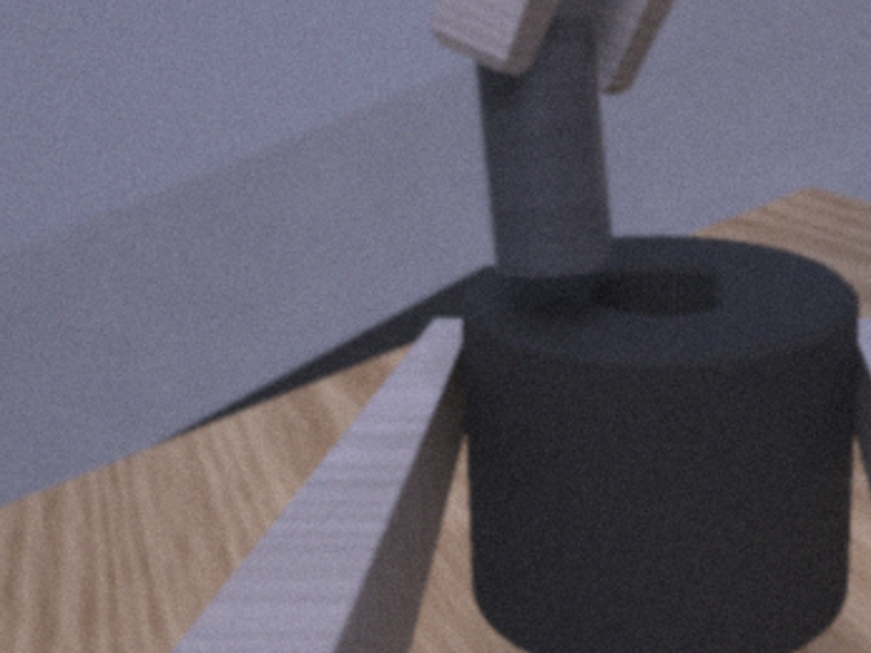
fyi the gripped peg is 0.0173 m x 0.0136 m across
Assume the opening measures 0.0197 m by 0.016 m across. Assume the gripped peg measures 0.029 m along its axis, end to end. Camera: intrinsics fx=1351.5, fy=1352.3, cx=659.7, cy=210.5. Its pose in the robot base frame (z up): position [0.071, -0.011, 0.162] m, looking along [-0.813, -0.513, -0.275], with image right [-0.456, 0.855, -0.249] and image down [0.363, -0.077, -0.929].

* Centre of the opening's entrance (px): (666, 287)
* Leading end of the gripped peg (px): (568, 264)
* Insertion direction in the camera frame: [0.00, 0.97, 0.25]
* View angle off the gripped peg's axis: 82 degrees
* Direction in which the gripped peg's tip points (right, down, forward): [0.09, 0.99, 0.11]

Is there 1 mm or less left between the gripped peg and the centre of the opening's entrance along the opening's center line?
No
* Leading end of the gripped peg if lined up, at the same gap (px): (666, 242)
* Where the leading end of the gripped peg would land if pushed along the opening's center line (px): (569, 311)
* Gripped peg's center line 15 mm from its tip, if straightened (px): (566, 140)

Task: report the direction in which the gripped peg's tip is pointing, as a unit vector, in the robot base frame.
[0.23, -0.06, -0.97]

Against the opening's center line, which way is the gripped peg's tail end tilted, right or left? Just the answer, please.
Left

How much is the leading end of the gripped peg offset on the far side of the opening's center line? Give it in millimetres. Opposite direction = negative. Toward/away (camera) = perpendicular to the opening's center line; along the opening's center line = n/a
-8.9

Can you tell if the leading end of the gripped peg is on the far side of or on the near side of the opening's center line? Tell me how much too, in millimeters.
8.9 mm to the near side

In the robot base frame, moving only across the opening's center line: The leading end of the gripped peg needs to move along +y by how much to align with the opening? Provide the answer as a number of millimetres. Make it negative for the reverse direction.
+5.6

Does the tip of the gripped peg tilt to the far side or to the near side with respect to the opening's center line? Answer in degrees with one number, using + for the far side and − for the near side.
-9

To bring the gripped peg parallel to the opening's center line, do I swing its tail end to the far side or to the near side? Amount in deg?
9 degrees to the near side

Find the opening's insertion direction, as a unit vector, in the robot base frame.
[0.15, -0.20, -0.97]
